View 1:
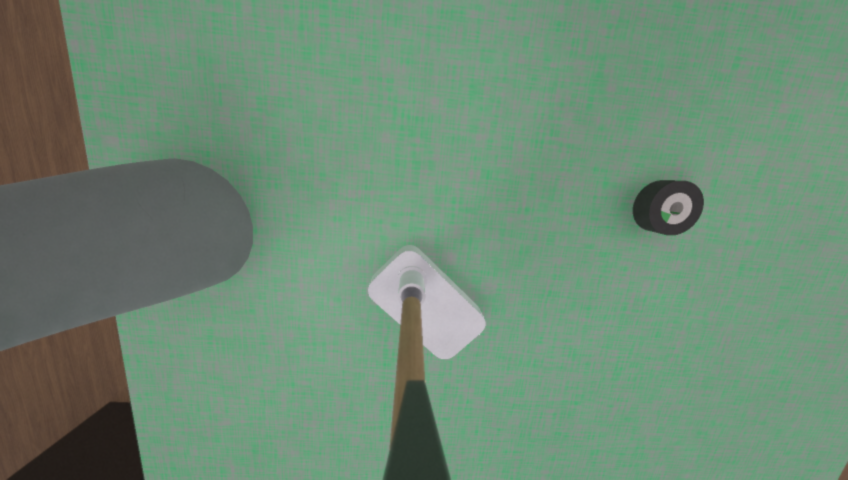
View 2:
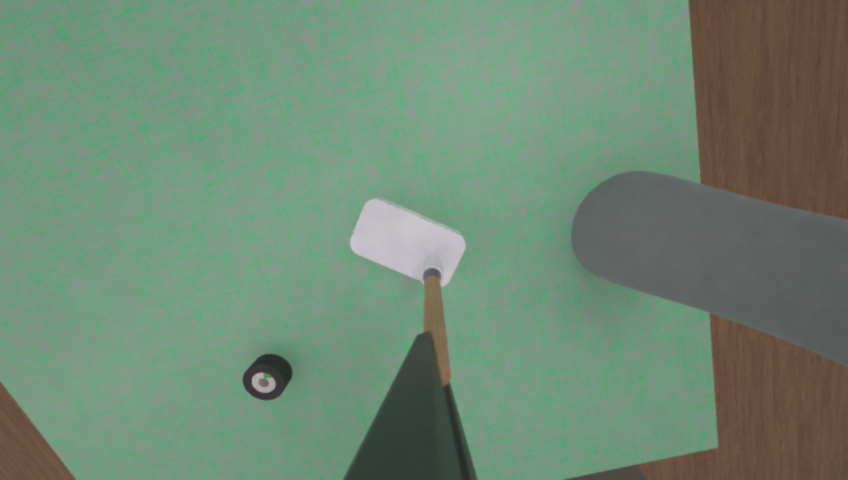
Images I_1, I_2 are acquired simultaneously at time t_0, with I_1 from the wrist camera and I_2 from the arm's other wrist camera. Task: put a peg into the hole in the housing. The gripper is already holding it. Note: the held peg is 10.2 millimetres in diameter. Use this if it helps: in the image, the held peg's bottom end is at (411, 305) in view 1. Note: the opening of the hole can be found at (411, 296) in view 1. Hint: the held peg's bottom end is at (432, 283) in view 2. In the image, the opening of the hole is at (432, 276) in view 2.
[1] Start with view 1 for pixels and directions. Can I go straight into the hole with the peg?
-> Yes. It's lined up and straight, so push it straight in.
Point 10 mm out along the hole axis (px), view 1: (411, 304)
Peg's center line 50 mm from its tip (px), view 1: (410, 368)
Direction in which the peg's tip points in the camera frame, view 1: [-0.04, -0.23, 0.97]
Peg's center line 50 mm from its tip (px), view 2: (434, 326)
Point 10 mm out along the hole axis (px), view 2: (432, 282)
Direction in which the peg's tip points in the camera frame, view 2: [0.01, -0.24, 0.97]
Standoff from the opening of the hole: 11.1 mm
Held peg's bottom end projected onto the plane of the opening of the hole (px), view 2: (432, 276)
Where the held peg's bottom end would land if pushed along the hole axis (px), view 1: (411, 296)
